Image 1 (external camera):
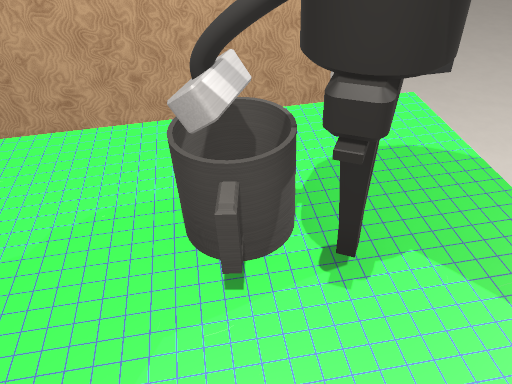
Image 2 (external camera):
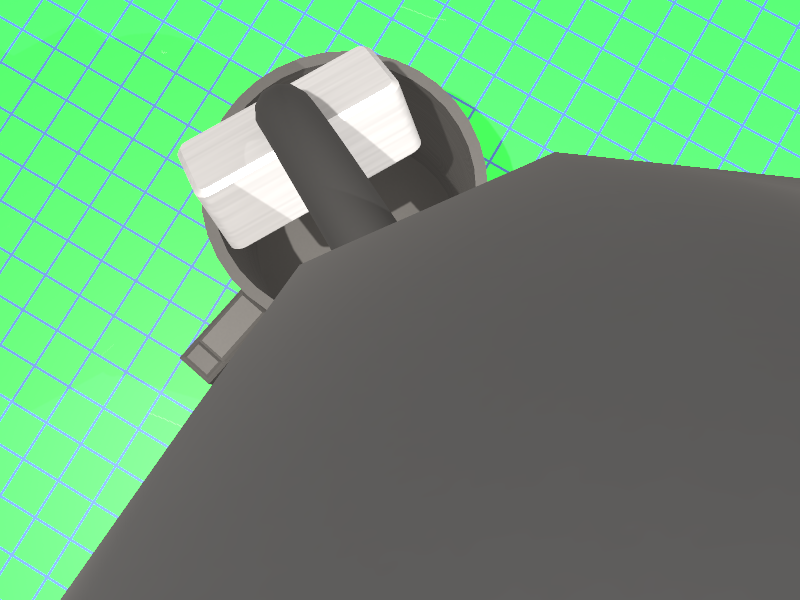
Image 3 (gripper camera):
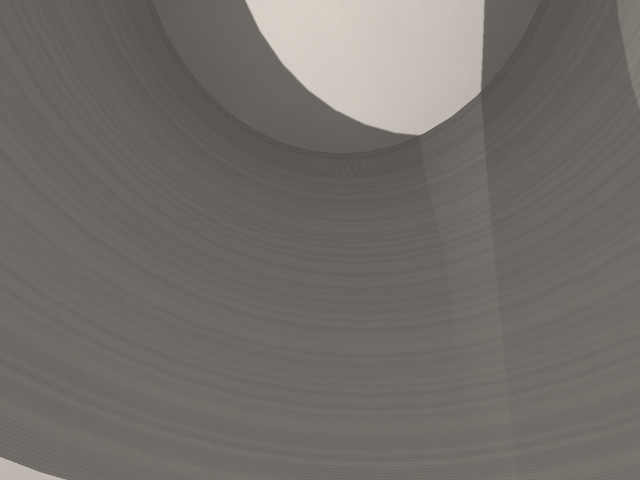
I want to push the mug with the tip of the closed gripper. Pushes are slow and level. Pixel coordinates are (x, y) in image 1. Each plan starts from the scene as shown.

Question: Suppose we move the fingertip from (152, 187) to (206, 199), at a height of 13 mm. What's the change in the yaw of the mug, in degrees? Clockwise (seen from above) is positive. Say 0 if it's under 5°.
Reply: 0

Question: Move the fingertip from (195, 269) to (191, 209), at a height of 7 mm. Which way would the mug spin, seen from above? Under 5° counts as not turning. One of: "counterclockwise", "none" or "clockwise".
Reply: clockwise

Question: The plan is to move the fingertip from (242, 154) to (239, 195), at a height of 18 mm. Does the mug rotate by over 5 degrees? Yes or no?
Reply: No
